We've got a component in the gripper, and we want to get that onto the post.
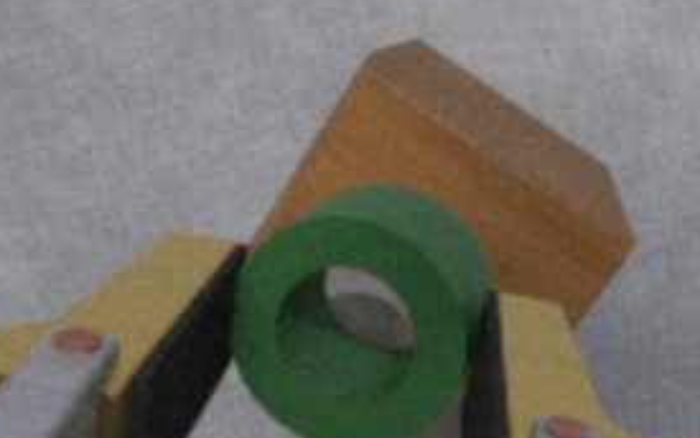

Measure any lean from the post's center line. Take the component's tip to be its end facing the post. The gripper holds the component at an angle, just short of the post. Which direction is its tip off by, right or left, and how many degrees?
Right, 10 degrees
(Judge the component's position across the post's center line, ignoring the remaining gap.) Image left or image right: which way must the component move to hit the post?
Image left
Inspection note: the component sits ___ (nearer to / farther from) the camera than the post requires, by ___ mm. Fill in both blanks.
Nearer to, 13.2 mm
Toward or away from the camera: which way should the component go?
Away from the camera
